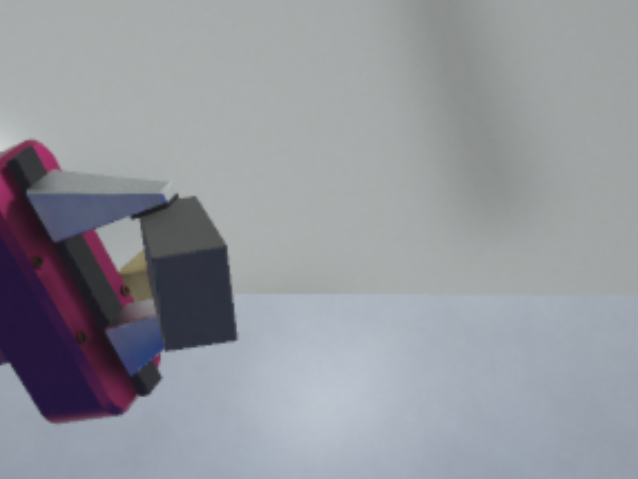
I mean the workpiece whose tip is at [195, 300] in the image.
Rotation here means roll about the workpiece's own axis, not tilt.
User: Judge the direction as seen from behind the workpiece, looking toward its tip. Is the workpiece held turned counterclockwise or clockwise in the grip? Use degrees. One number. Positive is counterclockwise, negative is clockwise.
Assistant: 19
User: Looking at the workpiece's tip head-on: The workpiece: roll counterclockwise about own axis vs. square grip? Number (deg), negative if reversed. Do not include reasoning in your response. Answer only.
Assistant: -19
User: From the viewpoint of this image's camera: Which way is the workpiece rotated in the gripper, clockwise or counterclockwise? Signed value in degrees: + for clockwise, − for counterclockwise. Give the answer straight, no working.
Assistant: 19
